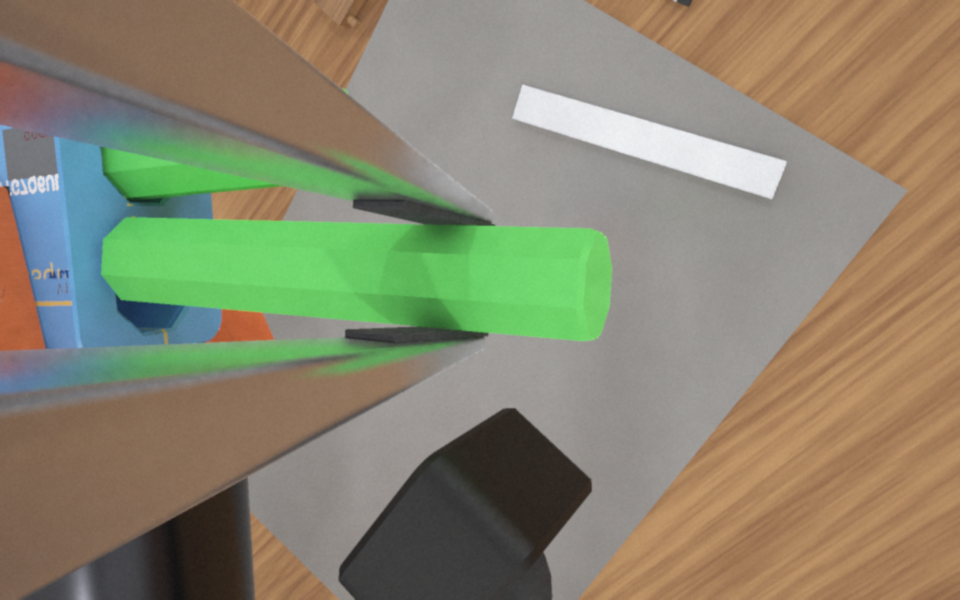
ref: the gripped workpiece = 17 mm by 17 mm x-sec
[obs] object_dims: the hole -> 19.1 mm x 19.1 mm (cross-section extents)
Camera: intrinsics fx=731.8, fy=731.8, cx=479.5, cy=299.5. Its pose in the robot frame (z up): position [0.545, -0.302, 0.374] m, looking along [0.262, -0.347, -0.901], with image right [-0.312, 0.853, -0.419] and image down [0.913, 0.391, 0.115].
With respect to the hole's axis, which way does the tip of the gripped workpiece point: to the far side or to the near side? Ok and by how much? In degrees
0 deg

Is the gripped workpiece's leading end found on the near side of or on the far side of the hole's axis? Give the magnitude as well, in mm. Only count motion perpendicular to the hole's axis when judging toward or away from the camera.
near side, 5.6 mm

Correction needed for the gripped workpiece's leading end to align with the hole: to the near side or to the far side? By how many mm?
far side, 5.6 mm

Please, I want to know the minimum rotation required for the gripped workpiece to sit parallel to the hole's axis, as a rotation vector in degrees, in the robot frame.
[0, 0, 4]

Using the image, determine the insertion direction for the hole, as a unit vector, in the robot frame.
[0.40, -0.92, 0.01]

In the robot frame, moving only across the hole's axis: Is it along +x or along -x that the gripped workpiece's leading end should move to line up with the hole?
+x

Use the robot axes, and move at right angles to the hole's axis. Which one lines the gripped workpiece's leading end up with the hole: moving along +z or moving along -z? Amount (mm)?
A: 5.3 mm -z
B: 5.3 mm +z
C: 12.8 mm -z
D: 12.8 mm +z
A
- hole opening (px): [155, 286]
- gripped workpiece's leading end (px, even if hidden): [134, 259]
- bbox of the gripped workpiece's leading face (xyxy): [102, 222, 164, 295]
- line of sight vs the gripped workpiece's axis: 40 deg
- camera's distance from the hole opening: 17.5 cm

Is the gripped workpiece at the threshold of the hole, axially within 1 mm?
yes
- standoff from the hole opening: 0.7 mm
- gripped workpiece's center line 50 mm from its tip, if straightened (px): [330, 250]
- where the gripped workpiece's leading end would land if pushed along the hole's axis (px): [132, 259]
